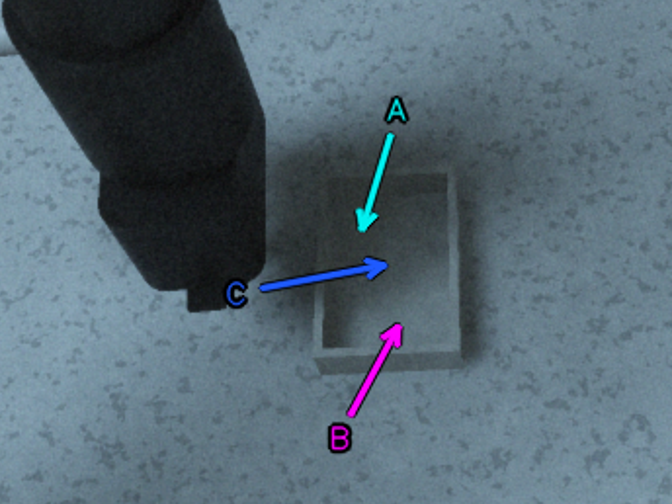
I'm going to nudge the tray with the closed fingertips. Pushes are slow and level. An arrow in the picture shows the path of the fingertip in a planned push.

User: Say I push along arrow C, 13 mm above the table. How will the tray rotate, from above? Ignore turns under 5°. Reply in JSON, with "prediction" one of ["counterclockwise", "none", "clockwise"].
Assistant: {"prediction": "none"}
